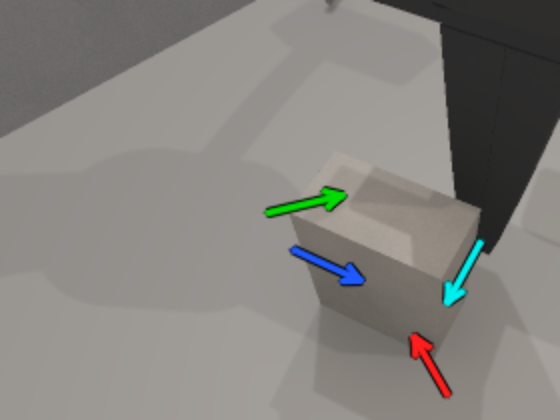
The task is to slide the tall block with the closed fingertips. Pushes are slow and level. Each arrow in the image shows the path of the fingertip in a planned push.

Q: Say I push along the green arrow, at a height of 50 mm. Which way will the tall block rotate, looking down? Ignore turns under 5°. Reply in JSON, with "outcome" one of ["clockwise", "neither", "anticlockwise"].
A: {"outcome": "clockwise"}
